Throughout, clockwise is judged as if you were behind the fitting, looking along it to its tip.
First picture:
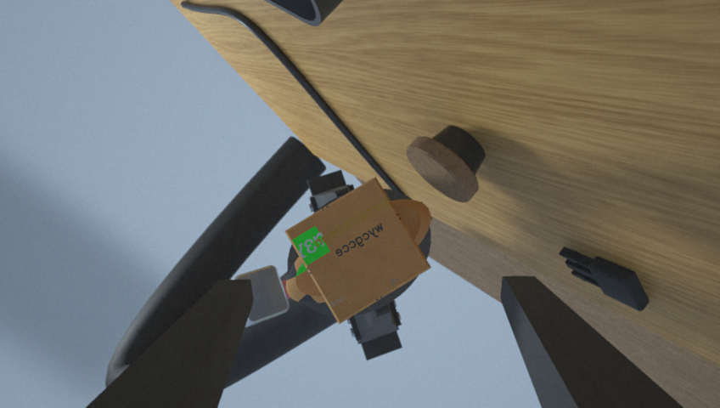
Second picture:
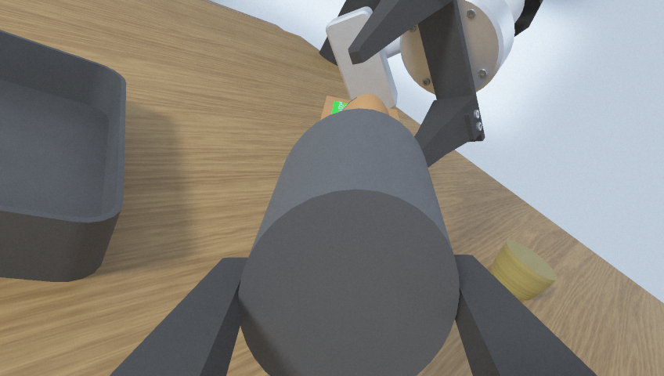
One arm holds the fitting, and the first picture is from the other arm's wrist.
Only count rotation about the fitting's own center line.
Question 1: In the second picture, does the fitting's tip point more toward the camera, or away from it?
away
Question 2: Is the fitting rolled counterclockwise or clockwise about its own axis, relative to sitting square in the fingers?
clockwise
